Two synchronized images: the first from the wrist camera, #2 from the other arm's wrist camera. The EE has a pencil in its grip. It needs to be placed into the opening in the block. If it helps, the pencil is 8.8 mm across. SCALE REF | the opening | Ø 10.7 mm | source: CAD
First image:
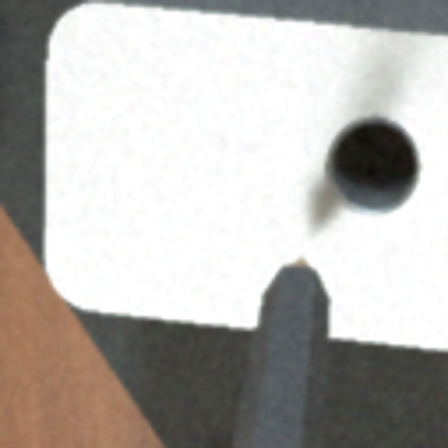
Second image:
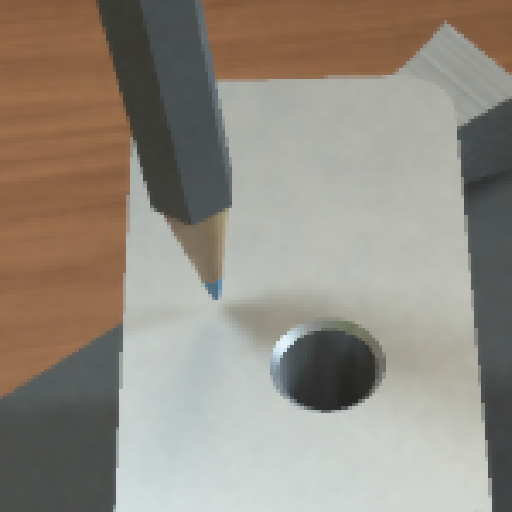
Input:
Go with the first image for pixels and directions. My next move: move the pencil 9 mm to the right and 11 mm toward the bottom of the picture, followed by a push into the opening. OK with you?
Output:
Not yet. That move goes the wrong way. Swing the pencil's tail end 5.0° to the left, pivoting on its leading end. Move the pencil 9 mm to the right and 11 mm toward the top of the picture. Then slide it straight in.
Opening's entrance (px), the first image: (373, 167)
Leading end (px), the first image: (301, 258)
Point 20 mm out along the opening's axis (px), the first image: (359, 203)
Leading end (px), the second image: (216, 297)
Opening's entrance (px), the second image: (327, 364)
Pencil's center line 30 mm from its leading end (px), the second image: (171, 94)
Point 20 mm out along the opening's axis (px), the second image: (315, 232)
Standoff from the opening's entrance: 2 mm
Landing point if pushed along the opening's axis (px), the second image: (218, 308)
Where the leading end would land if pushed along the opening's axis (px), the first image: (302, 254)
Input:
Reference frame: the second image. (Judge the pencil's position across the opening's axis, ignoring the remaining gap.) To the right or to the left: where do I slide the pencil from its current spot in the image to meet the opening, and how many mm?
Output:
To the right, 11 mm
